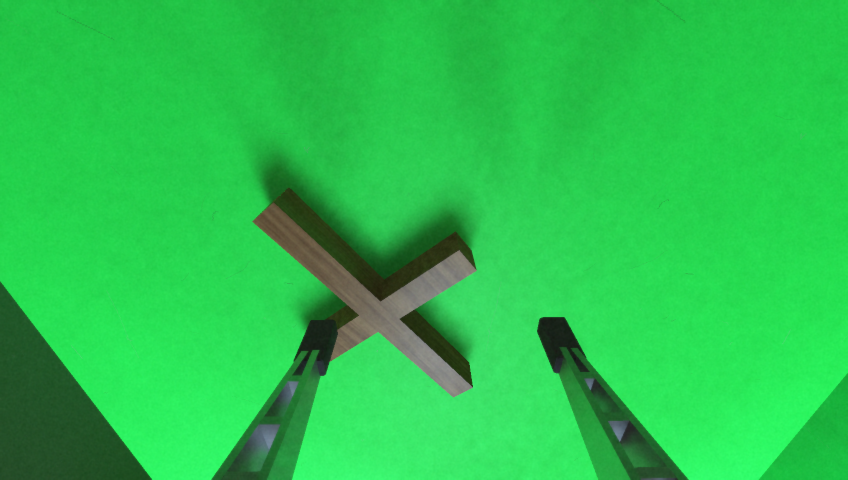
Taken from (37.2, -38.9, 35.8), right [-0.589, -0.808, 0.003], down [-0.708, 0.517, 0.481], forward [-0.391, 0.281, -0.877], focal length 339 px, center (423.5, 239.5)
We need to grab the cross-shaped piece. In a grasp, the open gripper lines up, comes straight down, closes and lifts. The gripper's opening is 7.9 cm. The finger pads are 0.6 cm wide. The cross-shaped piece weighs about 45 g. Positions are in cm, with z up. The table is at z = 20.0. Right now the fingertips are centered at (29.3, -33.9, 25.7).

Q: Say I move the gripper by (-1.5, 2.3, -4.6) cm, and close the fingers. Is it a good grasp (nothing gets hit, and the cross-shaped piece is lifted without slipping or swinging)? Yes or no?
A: Yes

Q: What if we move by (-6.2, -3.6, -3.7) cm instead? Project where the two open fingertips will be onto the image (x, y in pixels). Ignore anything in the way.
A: (482, 319) and (631, 317)

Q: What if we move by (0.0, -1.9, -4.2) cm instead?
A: (385, 248) and (548, 246)

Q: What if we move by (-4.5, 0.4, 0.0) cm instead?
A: (398, 391) and (574, 389)

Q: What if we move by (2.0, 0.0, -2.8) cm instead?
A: (319, 254) and (498, 252)
